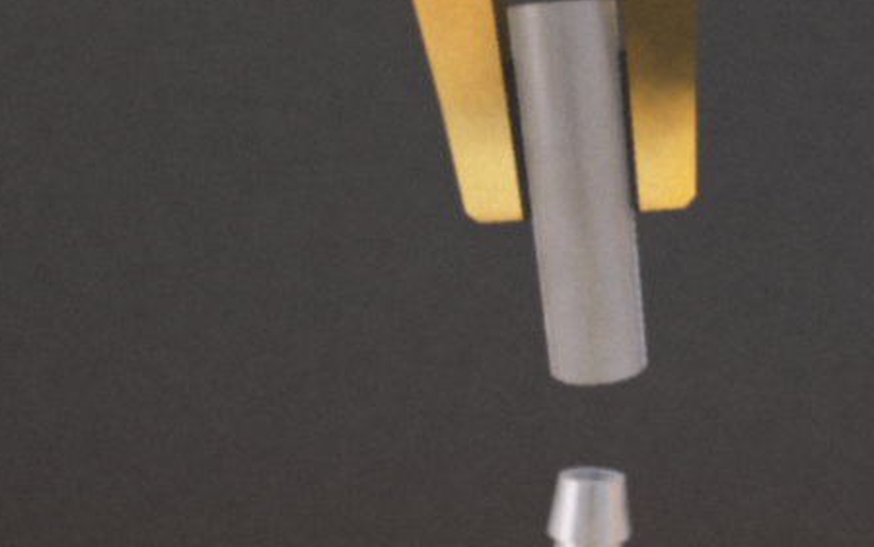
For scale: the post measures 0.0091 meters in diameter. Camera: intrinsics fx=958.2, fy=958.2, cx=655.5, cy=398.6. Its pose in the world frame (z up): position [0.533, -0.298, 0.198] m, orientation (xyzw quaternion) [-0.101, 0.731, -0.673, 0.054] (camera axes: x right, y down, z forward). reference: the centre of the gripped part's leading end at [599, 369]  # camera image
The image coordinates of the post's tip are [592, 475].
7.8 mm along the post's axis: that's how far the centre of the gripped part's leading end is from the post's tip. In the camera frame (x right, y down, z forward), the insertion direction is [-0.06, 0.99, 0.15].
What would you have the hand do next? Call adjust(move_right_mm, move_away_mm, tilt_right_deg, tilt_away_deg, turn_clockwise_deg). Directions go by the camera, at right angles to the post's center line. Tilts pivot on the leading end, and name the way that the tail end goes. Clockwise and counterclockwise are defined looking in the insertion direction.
adjust(-0.2, -29.9, 8, 11, 0)
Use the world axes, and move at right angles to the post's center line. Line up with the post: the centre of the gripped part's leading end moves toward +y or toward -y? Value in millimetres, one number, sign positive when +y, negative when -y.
28.7
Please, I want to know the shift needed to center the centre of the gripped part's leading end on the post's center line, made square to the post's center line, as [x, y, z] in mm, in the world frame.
[-8.1, 28.7, -2.0]
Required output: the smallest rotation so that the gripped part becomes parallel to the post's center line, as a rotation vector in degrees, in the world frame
[13, -5, 1]
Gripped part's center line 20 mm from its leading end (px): [584, 223]
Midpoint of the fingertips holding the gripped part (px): [583, 212]
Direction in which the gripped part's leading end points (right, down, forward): [0.08, 0.94, 0.34]
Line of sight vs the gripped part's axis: 72°
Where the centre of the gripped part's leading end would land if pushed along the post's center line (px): [596, 425]
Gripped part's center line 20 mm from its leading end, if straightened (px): [606, 221]
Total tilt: 14°
